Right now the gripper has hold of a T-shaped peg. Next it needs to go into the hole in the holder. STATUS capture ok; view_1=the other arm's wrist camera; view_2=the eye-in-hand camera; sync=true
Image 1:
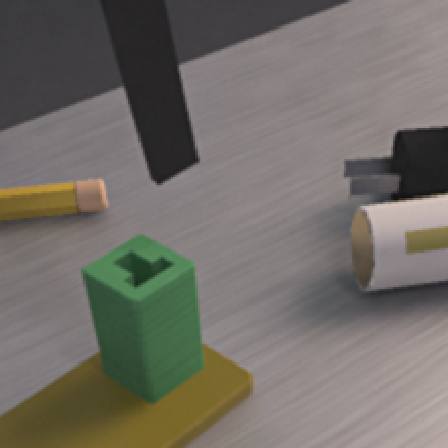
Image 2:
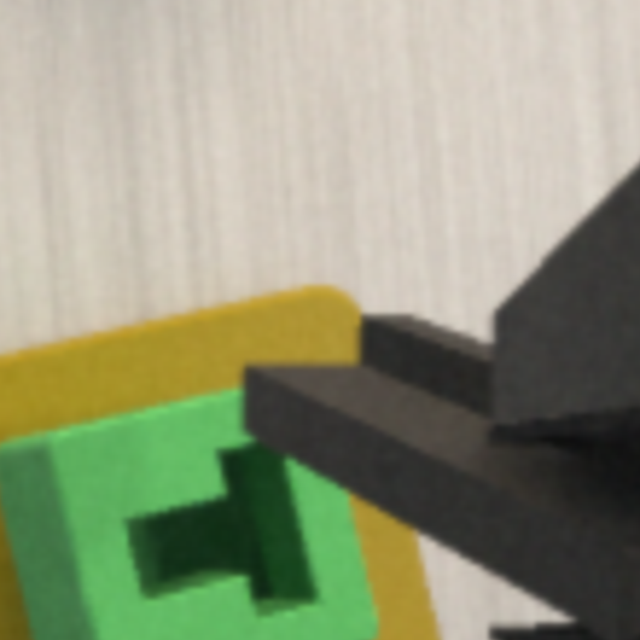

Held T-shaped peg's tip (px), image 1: [166, 164]
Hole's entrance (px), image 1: [137, 265]
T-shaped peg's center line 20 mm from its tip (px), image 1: [145, 82]
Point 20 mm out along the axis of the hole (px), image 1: [126, 192]
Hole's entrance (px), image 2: [217, 541]
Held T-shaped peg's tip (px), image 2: [321, 396]
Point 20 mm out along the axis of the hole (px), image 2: [275, 543]
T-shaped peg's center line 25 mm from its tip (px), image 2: [442, 453]
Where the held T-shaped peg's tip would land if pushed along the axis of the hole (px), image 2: [246, 408]
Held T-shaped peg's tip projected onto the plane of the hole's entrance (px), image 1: [176, 255]
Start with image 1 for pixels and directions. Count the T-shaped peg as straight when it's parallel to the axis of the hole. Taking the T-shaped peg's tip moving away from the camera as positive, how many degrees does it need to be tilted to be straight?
-8°
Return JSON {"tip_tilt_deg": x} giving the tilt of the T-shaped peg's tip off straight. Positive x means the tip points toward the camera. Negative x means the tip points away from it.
{"tip_tilt_deg": -8}
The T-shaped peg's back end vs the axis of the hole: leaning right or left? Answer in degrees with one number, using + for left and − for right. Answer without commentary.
8
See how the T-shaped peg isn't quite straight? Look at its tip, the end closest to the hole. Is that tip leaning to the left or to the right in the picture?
Right
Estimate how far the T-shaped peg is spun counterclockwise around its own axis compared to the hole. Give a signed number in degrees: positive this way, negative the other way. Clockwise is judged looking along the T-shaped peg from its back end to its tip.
-13
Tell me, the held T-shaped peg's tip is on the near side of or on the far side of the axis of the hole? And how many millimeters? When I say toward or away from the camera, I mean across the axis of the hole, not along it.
2.3 mm to the far side
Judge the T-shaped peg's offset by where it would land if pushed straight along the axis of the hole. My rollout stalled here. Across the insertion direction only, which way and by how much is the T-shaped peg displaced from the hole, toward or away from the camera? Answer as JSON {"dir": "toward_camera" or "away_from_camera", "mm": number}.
{"dir": "away_from_camera", "mm": 2.3}
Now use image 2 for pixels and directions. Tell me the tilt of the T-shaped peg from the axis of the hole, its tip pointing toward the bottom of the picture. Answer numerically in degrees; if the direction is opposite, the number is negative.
-10
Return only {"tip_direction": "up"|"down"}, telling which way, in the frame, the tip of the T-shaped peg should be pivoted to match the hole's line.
{"tip_direction": "down"}
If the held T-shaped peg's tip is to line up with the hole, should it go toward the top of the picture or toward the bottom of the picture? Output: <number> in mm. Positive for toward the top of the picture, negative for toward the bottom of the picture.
-10.1
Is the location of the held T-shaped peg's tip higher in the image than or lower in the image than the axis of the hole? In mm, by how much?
10.1 mm higher
